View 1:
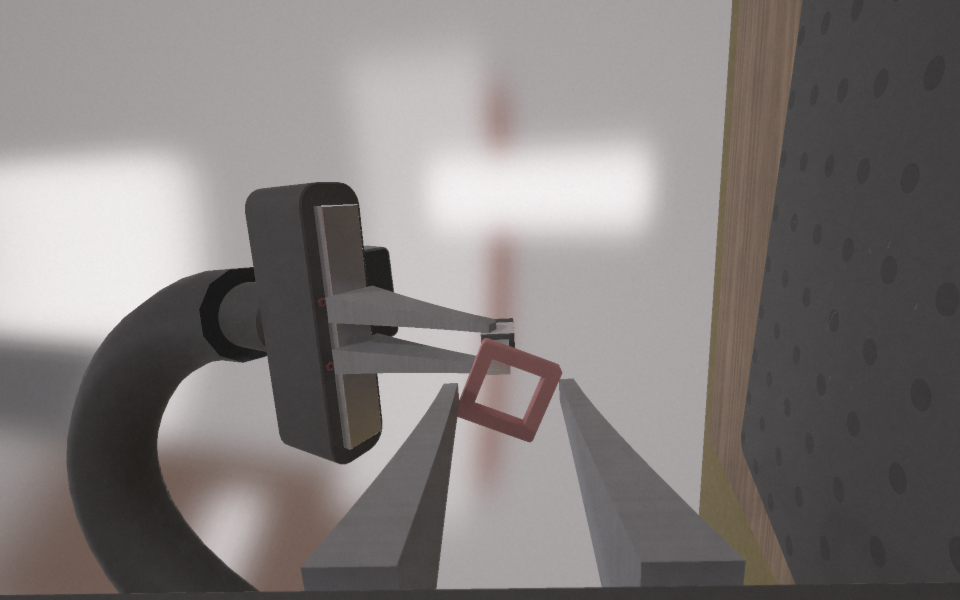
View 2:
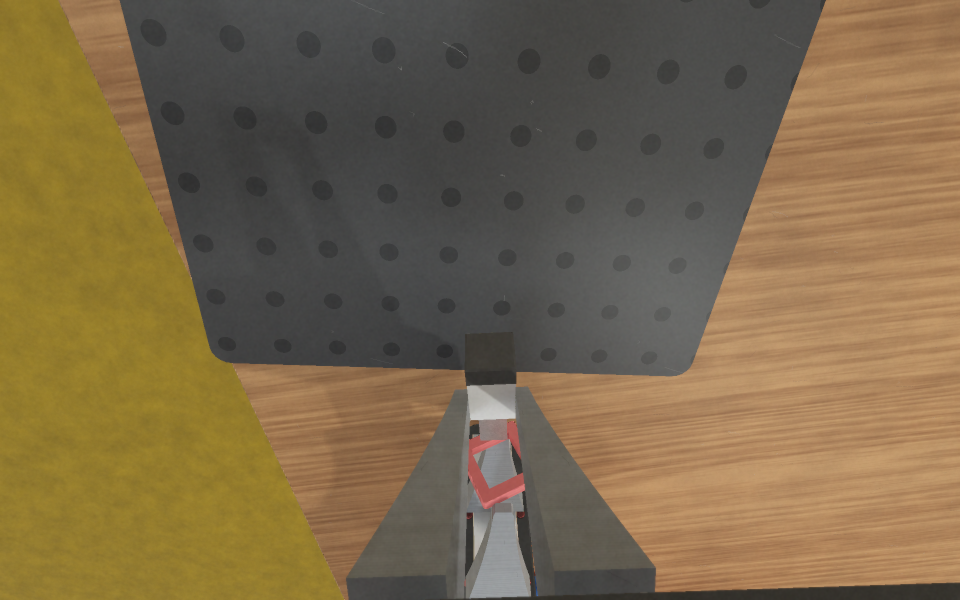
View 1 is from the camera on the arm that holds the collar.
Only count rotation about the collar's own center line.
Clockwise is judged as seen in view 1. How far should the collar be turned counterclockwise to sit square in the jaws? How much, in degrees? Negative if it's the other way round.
24
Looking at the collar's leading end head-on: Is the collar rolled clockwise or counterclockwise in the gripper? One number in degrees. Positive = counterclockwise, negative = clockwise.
24
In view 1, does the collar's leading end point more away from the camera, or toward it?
away
